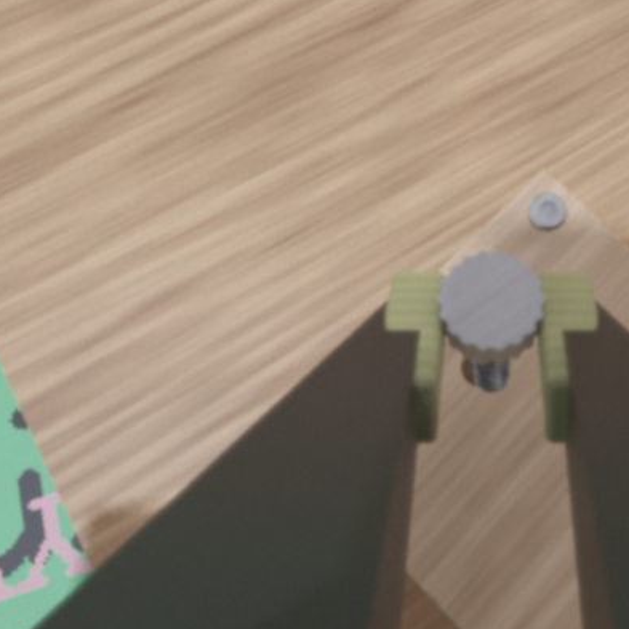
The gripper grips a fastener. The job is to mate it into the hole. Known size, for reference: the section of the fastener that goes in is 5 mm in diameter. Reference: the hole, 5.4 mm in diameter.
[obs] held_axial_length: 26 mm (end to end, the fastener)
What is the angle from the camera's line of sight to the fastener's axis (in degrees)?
19 deg
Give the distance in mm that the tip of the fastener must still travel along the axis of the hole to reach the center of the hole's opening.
Hard to tell from nearly end-on: about 0 to 11 mm. A side view would settle it.
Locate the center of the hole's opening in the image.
[479, 367]
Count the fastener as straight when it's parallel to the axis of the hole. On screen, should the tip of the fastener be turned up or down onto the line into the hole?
up
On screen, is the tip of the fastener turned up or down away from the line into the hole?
down
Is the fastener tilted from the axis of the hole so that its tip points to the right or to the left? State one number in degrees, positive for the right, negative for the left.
7
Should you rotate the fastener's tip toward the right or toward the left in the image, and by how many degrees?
Toward the left, 7°
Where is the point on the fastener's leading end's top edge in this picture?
[491, 359]
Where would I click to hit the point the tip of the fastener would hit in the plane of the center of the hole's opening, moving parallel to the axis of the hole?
[483, 380]
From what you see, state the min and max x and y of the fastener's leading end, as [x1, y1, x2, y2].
[473, 359, 508, 393]
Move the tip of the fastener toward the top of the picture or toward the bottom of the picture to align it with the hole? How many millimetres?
Up, 1.9 mm
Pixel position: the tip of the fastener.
[491, 376]
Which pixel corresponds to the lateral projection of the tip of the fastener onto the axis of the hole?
[486, 362]
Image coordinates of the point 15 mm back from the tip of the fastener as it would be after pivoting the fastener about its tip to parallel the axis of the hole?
[507, 366]
